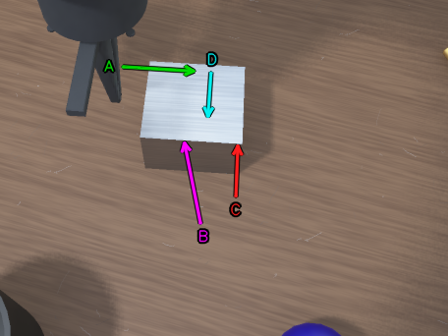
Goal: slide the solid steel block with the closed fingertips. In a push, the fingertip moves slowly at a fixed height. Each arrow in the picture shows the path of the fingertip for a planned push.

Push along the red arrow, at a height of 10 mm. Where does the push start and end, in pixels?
From (235, 196) to (237, 146)

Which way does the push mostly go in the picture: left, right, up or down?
up

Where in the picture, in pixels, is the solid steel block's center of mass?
(194, 118)

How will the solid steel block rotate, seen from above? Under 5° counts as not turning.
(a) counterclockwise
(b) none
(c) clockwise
a
